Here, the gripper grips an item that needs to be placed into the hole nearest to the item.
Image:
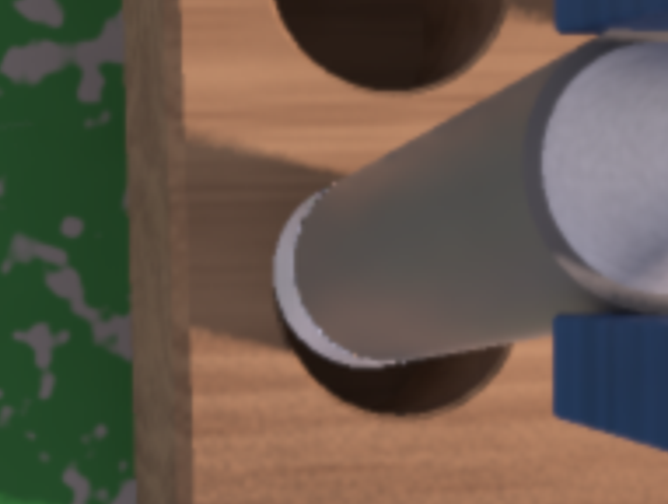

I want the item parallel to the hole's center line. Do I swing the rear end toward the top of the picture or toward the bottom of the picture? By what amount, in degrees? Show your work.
Leading end at [363, 273]
50 mm back along its center line: [501, 224]
If it were straight, that would be at [492, 232]
The difference has a component of 8.0 px toward the top of the picture
At about 12.76 px/mm, that's 8.0 / 12.76 = 0.6 mm
Its rear end leans asin(0.6 / 50) = 1° that way, so its leading end points toward the bottom of the picture
Answer: Down, 1°
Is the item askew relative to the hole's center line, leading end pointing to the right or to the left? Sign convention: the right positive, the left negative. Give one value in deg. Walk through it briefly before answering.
Leading end at [363, 273]
50 mm back along its center line: [501, 224]
If it were straight, that would be at [492, 232]
The difference has a component of 8.9 px to the right
At about 12.38 px/mm, that's 8.9 / 12.38 = 0.7 mm
Its rear end leans asin(0.7 / 50) = 1° that way, so its leading end points to the left
Answer: -1
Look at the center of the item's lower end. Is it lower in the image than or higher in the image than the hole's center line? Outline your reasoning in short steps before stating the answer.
Leading end at [363, 273], hole at [400, 293]
Gap along the axis ≈ 0.3 mm
Pushed straight in, it lands at [363, 273]
Its miss has a component of 19.3 px toward the top of the picture
Scale that way ≈ 10.06 px/mm
Offset = 19.3 / 10.06 = 1.9 mm
Answer: Higher
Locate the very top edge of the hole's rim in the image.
[400, 172]
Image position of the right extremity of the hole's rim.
[518, 295]
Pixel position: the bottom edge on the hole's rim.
[400, 415]
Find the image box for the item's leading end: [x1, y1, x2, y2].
[282, 191, 443, 356]
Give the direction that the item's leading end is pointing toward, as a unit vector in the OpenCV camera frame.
[-0.22, 0.07, 0.97]
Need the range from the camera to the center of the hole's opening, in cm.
23.2 cm
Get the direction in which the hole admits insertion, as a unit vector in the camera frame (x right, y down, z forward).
[-0.21, 0.06, 0.98]
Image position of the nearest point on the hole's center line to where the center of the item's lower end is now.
[401, 293]
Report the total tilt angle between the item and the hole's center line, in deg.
1°
